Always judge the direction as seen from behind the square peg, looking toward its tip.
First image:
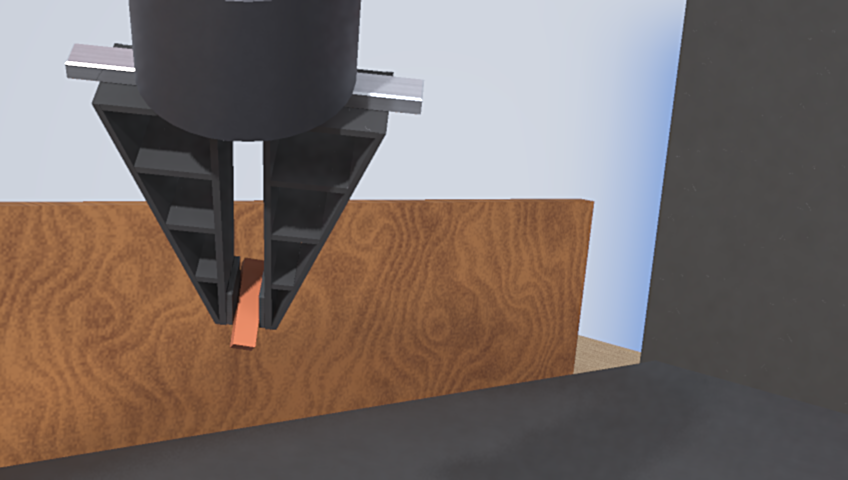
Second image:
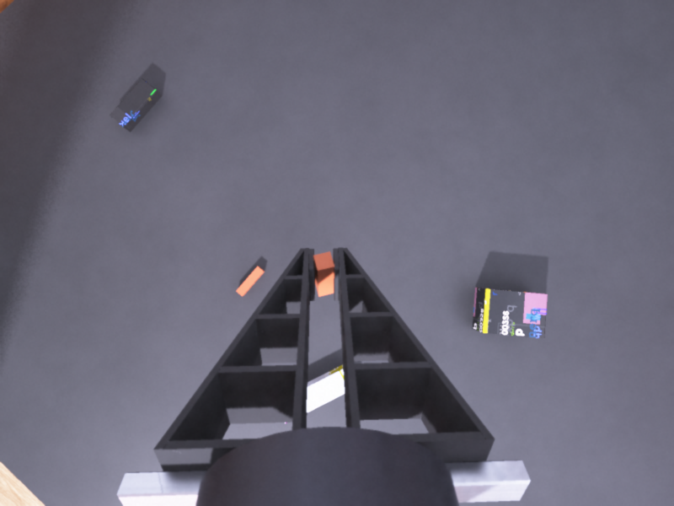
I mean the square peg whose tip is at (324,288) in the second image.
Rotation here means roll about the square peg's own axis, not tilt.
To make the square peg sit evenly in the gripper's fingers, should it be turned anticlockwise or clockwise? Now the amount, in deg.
14° clockwise

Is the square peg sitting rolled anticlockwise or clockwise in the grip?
anticlockwise
